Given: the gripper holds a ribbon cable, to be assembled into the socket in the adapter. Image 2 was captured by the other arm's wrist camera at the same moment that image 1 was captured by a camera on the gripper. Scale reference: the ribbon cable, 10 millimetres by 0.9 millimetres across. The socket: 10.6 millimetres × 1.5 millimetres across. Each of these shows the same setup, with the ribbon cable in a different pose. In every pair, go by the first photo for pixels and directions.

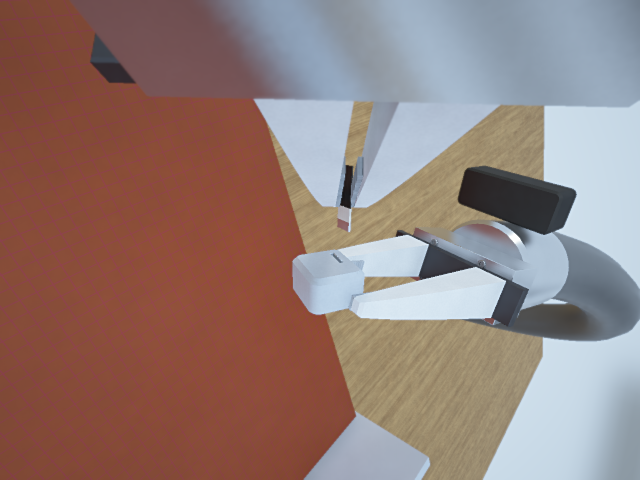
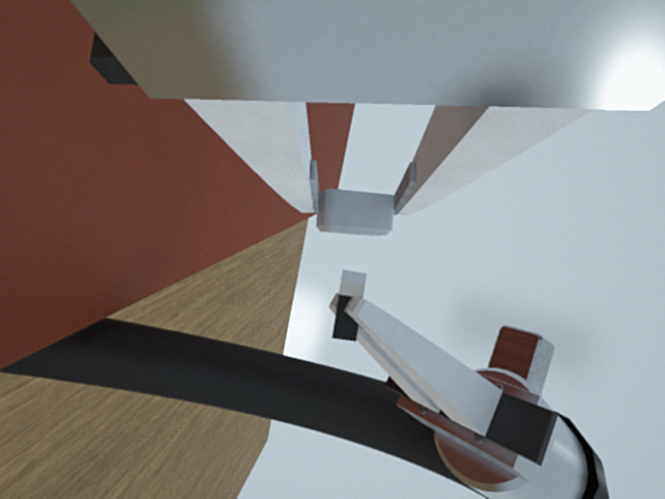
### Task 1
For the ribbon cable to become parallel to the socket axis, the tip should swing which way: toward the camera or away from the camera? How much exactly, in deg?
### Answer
away, 6.7°

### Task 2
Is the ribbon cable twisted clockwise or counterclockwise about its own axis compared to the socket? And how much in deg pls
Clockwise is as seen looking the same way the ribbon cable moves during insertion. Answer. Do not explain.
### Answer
counterclockwise, 2.3°

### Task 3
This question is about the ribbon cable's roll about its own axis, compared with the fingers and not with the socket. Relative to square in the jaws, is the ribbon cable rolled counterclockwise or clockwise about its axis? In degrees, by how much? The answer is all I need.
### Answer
counterclockwise, 26.9°

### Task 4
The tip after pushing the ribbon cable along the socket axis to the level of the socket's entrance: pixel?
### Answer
[341, 260]

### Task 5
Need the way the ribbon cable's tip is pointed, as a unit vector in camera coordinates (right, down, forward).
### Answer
[-0.03, 0.96, 0.27]

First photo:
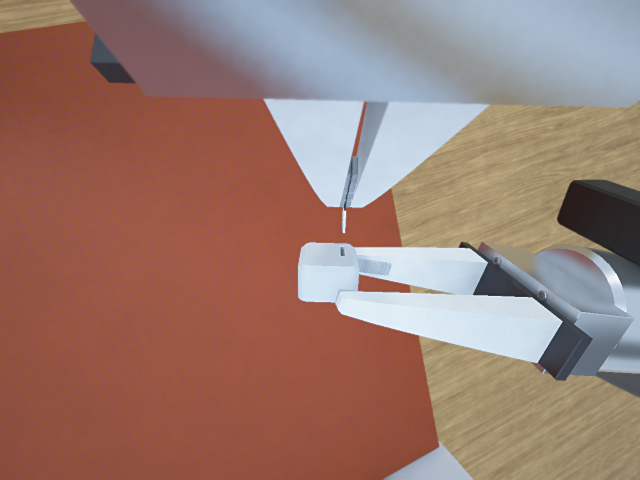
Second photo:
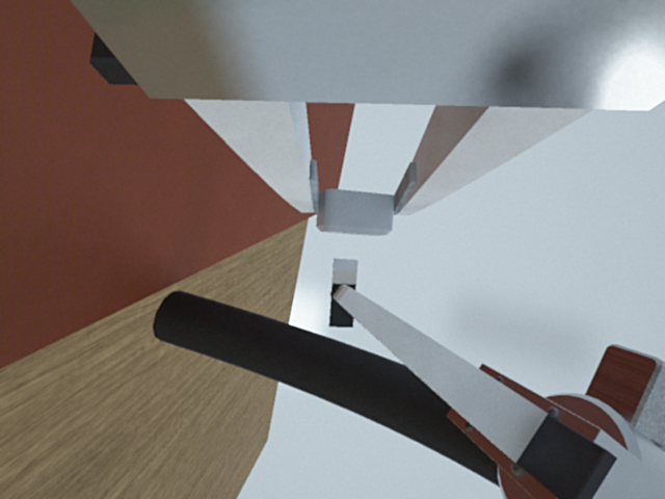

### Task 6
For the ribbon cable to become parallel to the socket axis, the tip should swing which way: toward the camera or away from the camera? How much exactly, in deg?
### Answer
0.0°

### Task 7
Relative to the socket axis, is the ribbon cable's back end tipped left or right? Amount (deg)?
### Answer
0.0°

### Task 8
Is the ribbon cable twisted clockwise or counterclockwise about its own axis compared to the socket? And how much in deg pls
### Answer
0.0°

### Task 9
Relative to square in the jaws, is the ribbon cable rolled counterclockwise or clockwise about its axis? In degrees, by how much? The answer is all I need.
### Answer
0.0°

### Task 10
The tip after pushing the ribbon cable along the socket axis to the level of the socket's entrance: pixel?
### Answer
[342, 250]

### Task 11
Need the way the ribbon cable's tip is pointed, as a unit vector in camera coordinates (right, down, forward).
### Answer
[-0.02, 0.92, 0.38]
